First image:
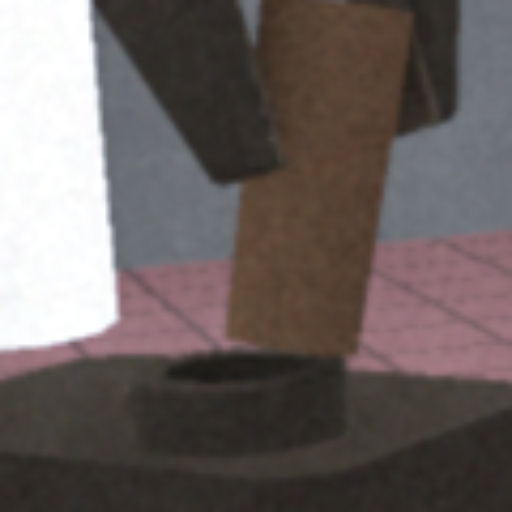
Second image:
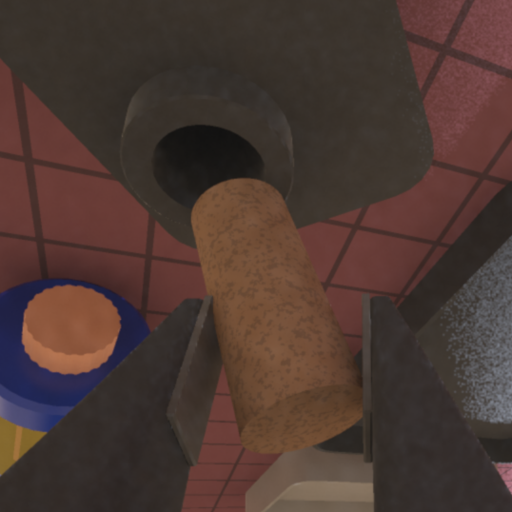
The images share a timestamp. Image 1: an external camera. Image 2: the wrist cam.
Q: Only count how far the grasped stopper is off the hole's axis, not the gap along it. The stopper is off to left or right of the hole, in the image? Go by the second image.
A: Right
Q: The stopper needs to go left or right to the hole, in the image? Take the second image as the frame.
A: Left
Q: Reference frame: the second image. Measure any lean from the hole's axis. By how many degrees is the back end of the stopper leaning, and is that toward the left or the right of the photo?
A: 13°, toward the right.
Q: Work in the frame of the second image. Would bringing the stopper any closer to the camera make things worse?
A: No
